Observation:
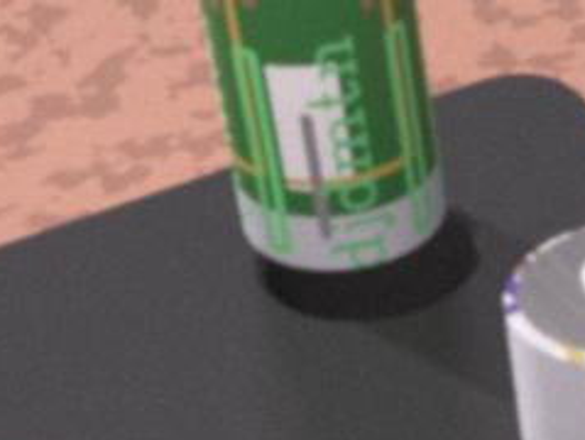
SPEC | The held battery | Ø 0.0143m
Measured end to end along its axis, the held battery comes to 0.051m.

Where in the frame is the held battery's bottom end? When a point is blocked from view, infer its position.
[345, 216]
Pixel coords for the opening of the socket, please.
[369, 254]
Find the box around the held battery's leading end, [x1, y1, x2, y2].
[244, 161, 445, 273]
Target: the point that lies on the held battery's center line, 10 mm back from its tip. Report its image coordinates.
[324, 91]
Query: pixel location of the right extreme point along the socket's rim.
[474, 239]
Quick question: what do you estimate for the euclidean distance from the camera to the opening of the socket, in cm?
22.4 cm
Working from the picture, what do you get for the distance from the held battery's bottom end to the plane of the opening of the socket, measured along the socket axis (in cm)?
0.17 cm
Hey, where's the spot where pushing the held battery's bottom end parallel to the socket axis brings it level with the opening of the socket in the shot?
[349, 236]
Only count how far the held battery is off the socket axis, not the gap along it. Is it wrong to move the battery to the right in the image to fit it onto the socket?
No
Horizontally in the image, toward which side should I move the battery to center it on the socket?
The right.
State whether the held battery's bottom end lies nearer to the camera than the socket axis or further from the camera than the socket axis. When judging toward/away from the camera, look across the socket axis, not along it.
further
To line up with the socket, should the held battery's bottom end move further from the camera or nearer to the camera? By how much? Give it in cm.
nearer, 0.26 cm
